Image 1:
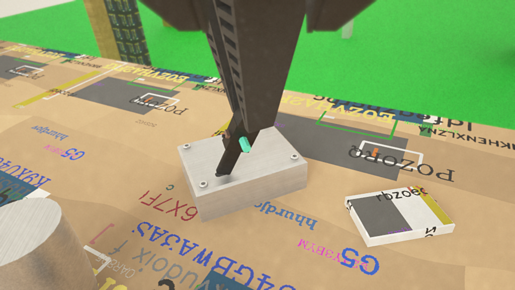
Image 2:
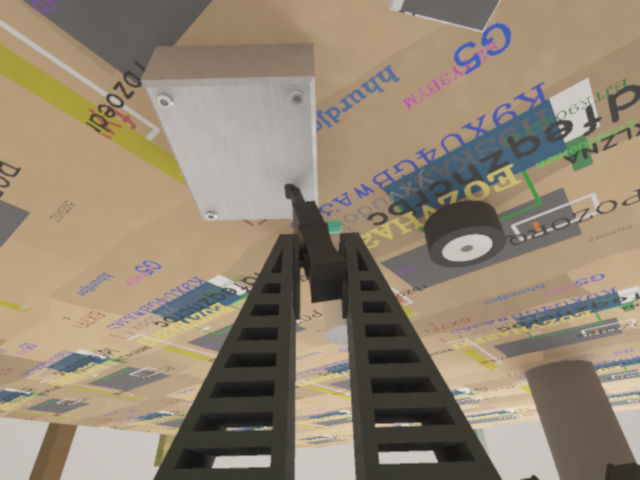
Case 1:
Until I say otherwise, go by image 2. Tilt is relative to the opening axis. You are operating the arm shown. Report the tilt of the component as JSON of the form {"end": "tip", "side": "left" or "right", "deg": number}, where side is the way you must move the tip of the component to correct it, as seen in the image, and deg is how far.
{"end": "tip", "side": "right", "deg": 9}

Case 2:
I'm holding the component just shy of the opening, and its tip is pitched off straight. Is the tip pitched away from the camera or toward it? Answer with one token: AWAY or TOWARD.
AWAY

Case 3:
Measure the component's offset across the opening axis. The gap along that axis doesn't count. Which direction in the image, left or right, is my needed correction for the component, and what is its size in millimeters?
Left, 2.1 mm

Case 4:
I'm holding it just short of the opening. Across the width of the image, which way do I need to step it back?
To the left.

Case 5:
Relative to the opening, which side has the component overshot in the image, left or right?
Right
